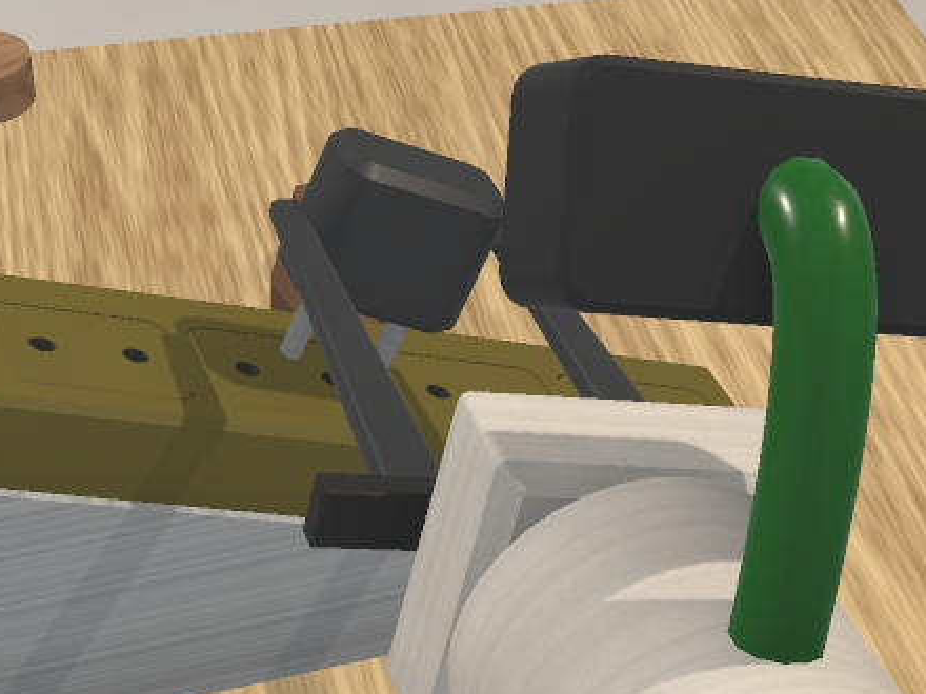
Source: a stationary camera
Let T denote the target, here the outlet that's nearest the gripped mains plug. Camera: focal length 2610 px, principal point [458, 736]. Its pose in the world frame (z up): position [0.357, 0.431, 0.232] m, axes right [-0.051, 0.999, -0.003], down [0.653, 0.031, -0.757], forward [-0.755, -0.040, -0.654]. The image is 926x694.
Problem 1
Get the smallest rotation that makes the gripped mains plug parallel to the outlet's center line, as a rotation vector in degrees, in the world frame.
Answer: [6, 2, 0]
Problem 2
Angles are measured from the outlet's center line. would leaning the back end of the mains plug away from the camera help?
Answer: no
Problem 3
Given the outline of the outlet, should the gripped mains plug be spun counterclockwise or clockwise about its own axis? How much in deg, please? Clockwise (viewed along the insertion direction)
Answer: 2 degrees counterclockwise
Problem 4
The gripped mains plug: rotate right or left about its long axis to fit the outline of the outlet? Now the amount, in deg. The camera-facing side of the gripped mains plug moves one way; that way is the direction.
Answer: 2 degrees right
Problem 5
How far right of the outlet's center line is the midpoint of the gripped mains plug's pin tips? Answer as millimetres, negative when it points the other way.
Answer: 7.1
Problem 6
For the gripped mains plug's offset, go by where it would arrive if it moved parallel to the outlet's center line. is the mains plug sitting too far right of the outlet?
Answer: yes
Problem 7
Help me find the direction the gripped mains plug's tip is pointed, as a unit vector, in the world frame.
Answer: [0.16, -0.41, -0.90]
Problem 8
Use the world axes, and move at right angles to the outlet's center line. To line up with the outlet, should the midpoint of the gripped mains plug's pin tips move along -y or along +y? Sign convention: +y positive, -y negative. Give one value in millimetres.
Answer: -6.8
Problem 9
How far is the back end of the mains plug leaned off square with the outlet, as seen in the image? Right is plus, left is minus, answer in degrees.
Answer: 6°
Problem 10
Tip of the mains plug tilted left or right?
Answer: Left
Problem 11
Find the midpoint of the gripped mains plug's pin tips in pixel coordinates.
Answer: [331, 366]
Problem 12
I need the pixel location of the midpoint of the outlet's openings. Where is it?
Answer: [291, 374]
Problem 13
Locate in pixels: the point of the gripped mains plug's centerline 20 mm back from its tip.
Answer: [370, 281]
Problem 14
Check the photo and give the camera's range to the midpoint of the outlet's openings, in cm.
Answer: 53.1 cm
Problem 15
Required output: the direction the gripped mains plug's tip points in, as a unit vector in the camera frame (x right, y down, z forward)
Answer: [-0.41, 0.77, 0.48]
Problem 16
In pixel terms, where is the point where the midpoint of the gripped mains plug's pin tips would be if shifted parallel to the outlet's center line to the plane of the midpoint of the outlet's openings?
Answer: [324, 385]
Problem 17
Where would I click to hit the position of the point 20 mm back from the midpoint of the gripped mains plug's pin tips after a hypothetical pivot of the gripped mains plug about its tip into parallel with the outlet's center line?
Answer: [360, 278]
